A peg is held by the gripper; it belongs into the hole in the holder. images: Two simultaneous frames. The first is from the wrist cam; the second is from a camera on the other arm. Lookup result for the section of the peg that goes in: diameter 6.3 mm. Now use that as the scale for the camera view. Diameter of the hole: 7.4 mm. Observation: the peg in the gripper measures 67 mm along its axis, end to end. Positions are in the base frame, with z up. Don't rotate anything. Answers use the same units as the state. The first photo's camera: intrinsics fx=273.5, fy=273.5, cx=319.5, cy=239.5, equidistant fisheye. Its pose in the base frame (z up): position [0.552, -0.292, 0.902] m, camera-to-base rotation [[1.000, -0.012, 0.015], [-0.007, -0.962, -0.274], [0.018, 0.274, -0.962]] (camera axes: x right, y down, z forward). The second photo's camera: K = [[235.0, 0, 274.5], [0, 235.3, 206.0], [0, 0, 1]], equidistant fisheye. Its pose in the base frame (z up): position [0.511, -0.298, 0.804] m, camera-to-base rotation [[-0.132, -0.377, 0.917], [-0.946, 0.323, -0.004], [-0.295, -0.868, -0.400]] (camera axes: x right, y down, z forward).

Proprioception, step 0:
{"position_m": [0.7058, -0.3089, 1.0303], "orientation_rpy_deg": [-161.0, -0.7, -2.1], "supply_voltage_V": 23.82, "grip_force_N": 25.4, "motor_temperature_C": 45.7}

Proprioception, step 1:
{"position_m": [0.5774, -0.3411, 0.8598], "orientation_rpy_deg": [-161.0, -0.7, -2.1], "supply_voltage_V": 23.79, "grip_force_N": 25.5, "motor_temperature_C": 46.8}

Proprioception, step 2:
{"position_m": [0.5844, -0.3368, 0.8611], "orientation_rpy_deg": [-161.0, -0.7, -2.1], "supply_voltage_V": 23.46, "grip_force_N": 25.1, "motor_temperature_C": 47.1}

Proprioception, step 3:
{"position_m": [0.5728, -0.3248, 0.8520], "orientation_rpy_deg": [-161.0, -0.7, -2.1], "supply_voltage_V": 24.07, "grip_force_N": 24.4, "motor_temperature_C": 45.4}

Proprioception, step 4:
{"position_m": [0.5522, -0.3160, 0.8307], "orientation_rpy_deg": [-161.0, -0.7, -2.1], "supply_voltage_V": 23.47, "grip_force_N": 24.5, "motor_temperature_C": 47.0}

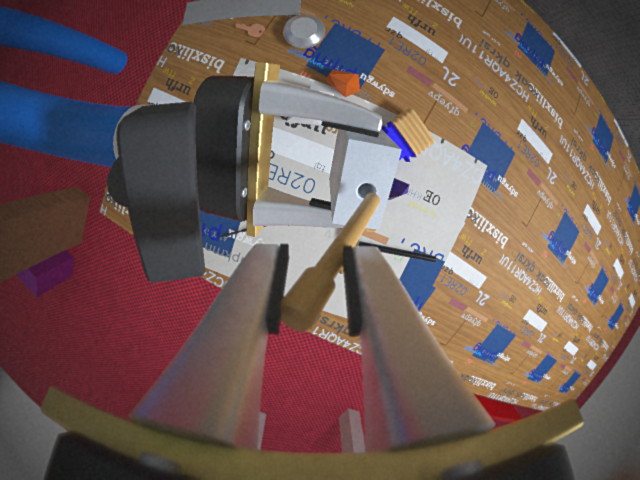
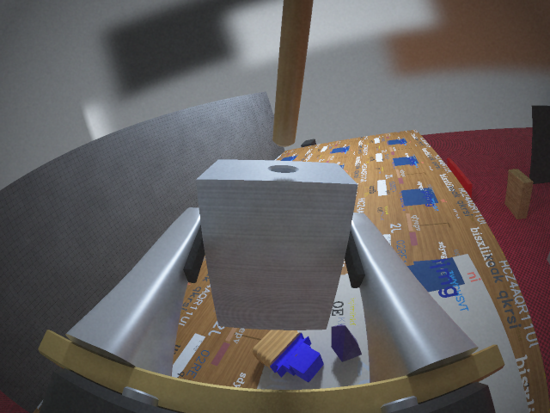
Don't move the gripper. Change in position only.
[0.0000, 0.0000, 0.0000]
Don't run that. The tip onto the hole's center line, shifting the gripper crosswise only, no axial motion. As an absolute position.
[0.5503, -0.3159, 0.8307]
